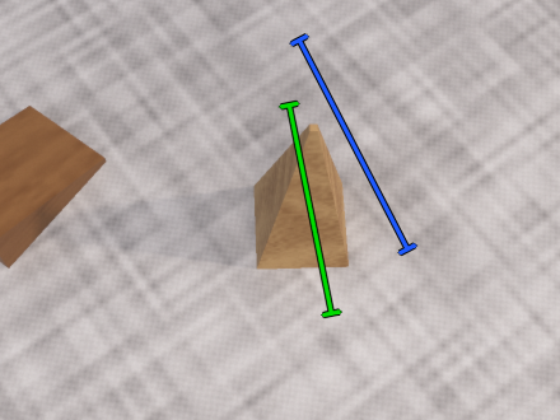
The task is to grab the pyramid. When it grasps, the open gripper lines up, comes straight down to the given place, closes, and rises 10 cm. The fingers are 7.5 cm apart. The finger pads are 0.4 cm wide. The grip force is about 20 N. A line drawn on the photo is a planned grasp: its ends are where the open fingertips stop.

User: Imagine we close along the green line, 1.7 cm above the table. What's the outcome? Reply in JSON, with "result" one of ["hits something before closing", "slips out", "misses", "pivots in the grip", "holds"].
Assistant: {"result": "holds"}
